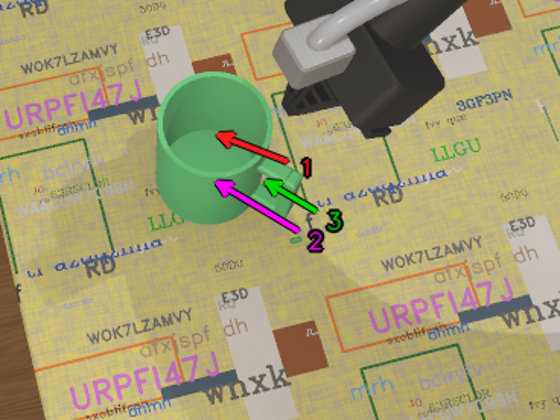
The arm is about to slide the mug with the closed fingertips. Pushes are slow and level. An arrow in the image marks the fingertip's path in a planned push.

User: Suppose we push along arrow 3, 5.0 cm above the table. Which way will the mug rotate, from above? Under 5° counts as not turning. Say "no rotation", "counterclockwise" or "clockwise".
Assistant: no rotation
